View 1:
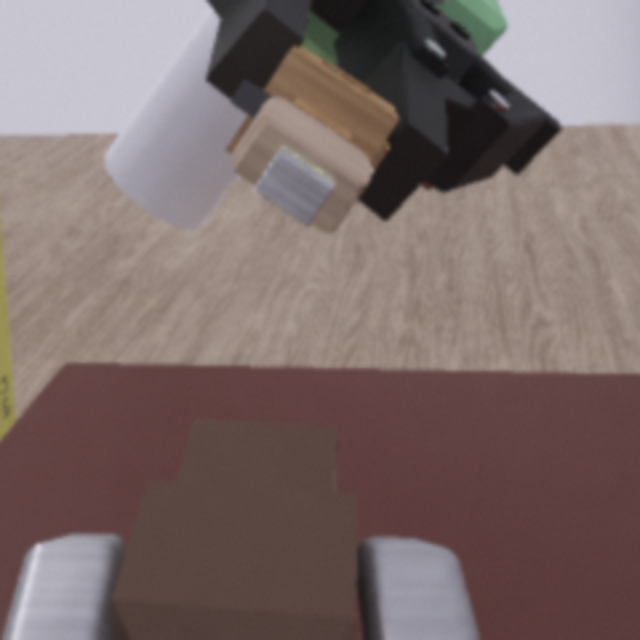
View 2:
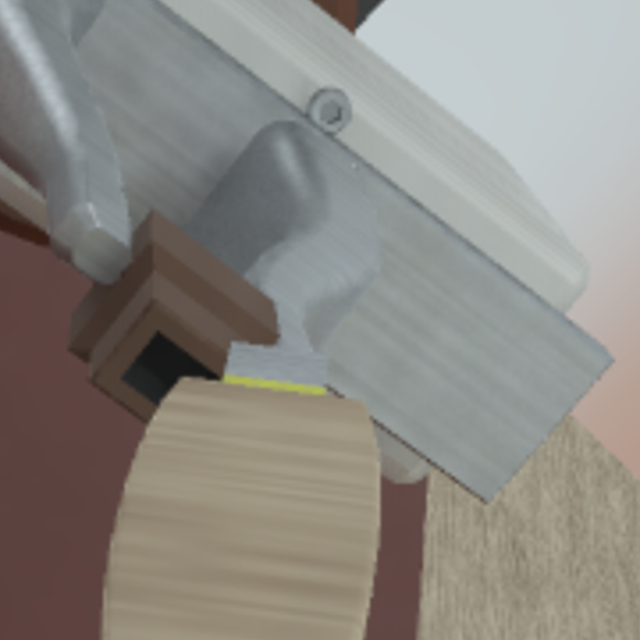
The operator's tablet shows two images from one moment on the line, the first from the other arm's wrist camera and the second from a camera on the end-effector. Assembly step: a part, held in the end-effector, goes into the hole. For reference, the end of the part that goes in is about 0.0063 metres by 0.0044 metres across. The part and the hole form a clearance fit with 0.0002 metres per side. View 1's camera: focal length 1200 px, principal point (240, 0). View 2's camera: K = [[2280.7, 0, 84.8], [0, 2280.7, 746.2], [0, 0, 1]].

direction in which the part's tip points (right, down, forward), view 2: [0.15, -0.57, 0.81]
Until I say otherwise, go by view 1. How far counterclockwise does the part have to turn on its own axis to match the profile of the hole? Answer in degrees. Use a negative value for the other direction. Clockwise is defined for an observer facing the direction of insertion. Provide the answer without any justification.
-32
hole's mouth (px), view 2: (173, 380)
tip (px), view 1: (293, 190)
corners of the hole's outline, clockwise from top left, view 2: (157, 330), (226, 382), (188, 429), (119, 378)
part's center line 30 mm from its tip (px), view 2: (233, 618)
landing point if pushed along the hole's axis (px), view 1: (268, 331)
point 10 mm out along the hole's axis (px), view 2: (173, 418)
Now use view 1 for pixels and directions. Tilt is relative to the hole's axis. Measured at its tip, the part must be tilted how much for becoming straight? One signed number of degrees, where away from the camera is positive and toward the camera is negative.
+11°
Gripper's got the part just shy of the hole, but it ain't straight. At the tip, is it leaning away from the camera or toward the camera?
Toward
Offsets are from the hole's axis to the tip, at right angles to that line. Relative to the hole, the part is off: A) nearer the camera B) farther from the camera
A
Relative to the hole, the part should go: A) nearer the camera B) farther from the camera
B
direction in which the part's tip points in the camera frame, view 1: [-0.09, -0.01, -1.00]
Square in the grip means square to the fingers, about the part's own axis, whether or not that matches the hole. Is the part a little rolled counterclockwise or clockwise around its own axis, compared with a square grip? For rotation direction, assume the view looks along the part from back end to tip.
clockwise
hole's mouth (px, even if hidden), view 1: (264, 472)
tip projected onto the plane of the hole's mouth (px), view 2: (260, 267)
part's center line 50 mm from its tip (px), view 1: (310, 135)
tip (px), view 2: (276, 377)
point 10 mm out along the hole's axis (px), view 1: (275, 402)
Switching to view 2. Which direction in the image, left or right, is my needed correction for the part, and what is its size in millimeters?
Left, 7 mm
